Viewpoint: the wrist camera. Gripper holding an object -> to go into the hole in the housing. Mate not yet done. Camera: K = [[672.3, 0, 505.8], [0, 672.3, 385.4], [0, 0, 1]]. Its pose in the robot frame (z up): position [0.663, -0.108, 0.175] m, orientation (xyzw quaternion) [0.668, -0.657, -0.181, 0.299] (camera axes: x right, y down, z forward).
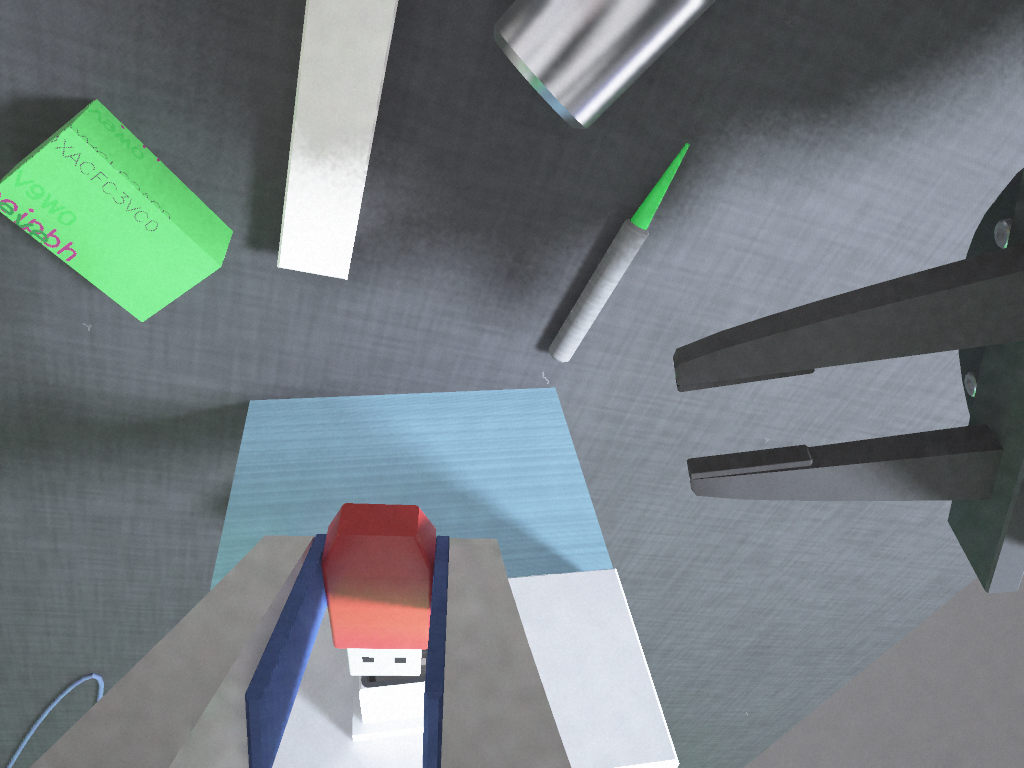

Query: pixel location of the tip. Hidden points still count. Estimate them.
(386,663)
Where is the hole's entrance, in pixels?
(400,666)
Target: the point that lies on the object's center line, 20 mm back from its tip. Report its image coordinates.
(383,601)
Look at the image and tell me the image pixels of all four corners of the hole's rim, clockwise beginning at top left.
(367,657), (432,650), (434,675), (366,682)
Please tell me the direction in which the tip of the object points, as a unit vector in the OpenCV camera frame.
[-0.09, 0.76, 0.65]
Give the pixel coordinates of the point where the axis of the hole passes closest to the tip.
(399,641)
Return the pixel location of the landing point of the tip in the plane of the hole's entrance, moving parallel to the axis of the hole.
(388,688)
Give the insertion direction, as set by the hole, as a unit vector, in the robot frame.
[-1.00, 0.00, 0.00]
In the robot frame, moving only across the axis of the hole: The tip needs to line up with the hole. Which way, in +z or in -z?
-z
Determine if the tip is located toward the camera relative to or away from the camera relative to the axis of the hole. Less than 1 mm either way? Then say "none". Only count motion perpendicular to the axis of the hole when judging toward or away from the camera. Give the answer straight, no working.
toward
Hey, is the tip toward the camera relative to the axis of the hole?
yes
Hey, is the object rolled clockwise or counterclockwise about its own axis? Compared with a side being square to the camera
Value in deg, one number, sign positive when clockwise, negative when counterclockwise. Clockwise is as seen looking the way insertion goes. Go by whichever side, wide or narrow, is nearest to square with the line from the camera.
8
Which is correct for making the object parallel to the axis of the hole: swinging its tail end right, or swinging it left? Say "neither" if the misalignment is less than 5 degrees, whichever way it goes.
neither
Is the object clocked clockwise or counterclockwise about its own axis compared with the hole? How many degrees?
7 degrees clockwise
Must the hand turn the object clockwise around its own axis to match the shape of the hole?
no
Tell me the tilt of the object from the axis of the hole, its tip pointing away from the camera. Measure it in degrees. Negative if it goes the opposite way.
1
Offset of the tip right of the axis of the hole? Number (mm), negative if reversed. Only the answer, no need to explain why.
-2.5
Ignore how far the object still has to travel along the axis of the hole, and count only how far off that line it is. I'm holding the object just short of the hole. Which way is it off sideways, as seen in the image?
Left.
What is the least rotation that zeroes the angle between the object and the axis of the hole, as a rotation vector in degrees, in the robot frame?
[0, 1, 1]
